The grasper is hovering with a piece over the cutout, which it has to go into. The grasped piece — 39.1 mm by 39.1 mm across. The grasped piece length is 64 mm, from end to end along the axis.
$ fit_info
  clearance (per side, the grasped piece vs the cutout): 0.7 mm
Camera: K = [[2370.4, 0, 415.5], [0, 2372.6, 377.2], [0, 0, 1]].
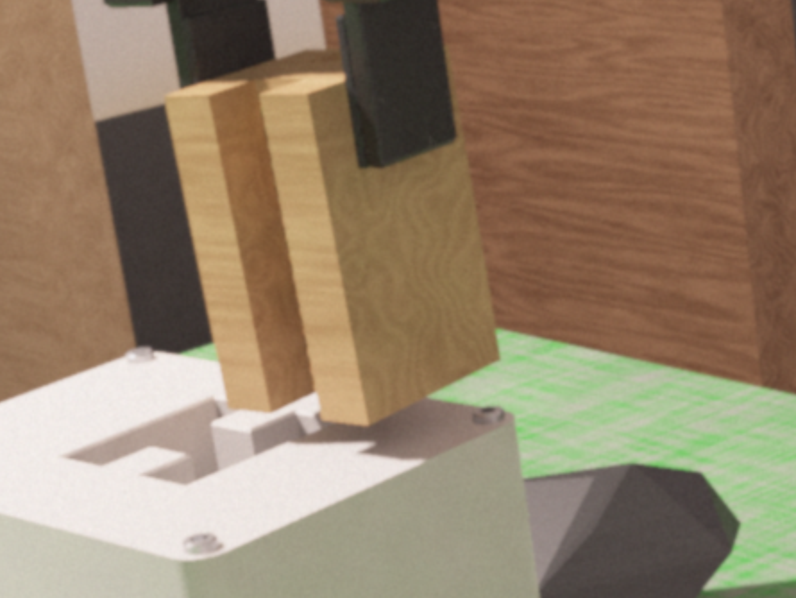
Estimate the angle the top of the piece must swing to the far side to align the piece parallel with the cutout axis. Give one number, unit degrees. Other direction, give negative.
-0.2
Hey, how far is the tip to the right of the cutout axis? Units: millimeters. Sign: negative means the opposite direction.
+34.1
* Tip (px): (364, 384)
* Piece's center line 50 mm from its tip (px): (319, 140)
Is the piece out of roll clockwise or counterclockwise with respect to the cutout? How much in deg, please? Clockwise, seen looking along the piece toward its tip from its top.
Counterclockwise, 3.5 degrees
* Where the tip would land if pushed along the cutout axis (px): (369, 418)
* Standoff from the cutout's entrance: 7.1 mm
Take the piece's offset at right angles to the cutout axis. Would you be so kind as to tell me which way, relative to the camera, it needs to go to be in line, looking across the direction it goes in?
Away from the camera
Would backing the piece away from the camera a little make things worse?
No
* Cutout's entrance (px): (200, 437)
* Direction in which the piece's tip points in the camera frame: [0.17, 0.94, 0.28]
